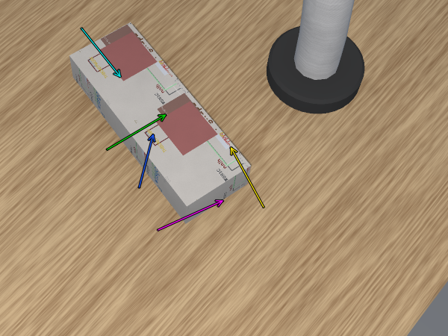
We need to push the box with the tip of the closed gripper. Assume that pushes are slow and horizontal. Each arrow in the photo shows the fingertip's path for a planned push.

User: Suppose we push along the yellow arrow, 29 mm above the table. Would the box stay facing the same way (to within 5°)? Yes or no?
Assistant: No
